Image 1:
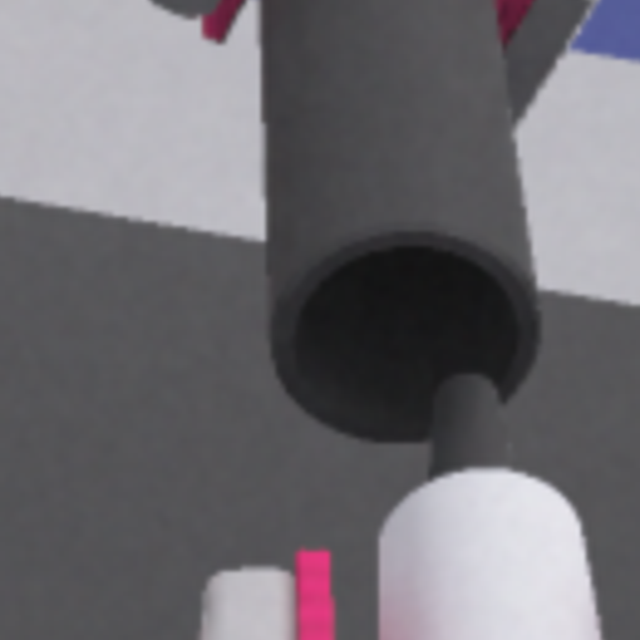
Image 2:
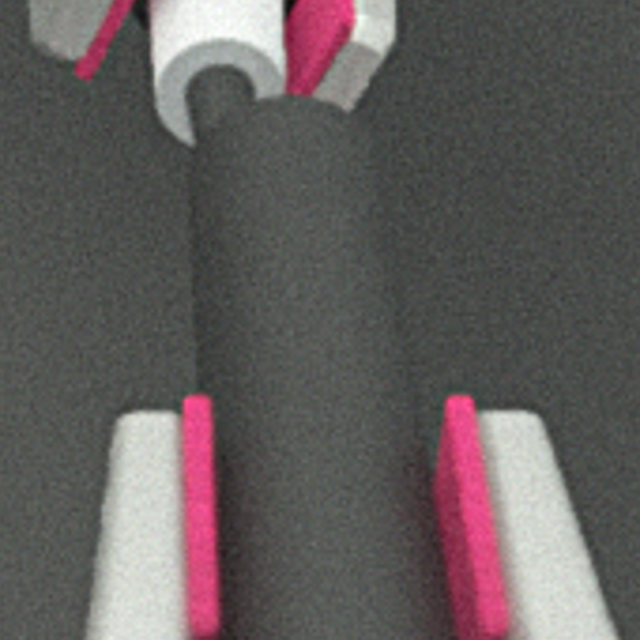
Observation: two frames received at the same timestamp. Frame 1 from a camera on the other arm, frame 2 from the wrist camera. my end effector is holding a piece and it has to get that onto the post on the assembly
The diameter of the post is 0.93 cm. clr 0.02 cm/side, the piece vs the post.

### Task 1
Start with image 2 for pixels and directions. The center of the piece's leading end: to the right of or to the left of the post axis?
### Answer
right
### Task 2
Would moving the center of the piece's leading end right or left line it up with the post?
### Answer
left
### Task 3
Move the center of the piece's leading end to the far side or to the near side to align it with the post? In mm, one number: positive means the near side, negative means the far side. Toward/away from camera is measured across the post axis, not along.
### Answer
-0.8
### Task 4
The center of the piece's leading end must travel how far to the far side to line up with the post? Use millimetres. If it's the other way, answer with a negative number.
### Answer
0.8
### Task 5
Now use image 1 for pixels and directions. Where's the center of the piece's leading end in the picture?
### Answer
(405, 340)
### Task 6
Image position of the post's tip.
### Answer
(465, 399)
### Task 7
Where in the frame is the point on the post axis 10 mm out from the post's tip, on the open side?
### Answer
(453, 267)
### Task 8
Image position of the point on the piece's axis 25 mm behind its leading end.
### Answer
(378, 38)
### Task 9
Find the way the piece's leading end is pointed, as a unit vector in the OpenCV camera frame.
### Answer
[0.00, 0.71, -0.70]
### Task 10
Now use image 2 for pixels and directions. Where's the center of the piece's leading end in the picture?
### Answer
(283, 176)
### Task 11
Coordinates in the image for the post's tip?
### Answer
(224, 185)
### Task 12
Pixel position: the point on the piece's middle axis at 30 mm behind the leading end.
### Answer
(320, 514)
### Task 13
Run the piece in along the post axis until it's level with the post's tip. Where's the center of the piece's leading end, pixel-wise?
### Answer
(283, 168)
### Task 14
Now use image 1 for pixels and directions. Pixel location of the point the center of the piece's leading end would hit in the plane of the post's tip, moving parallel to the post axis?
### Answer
(406, 351)
